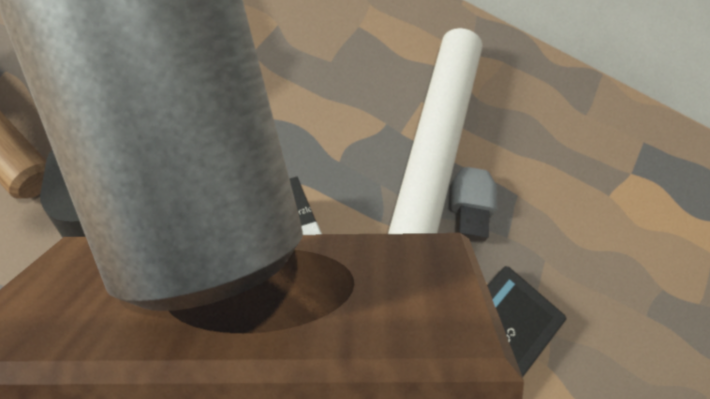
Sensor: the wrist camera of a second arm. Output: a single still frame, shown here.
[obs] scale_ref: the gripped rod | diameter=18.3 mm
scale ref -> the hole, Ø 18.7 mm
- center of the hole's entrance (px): (261, 285)
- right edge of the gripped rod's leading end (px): (286, 254)
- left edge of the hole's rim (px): (164, 296)
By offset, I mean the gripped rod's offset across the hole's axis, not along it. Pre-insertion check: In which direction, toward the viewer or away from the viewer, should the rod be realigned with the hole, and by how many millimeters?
Away from the viewer, 2.0 mm
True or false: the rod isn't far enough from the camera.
True
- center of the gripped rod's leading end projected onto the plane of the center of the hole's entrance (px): (216, 299)
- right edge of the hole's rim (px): (352, 275)
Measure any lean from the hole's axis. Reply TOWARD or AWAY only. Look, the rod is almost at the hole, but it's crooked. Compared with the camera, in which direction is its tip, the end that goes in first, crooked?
TOWARD
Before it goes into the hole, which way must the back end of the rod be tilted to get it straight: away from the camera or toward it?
The back end must be tilted 6° toward the camera.
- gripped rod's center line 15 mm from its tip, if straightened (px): (193, 115)
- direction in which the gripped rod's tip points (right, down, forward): [0.21, 0.92, 0.32]
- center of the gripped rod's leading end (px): (213, 275)
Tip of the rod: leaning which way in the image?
Right
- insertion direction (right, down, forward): [0.02, 0.92, 0.39]
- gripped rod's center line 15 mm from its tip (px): (163, 117)
